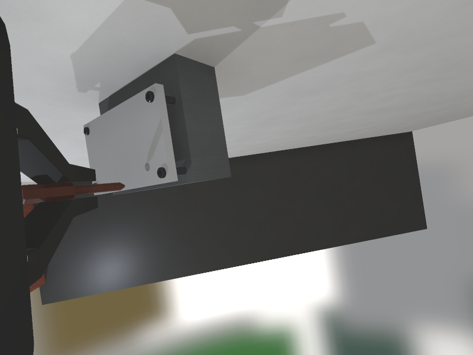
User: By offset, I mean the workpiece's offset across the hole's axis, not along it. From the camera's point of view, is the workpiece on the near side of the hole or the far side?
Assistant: The far side.

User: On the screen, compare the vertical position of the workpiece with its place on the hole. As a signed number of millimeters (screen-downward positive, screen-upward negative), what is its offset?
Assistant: +9 mm

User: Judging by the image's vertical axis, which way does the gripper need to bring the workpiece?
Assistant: Up

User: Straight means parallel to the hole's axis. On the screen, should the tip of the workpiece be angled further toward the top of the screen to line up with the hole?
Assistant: Yes

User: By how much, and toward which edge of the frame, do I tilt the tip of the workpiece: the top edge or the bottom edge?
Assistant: 2° toward the top edge

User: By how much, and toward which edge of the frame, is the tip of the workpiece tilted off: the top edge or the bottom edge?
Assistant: 2° toward the bottom edge

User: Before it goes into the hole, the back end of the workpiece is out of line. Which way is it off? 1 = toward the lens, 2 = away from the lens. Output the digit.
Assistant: 2
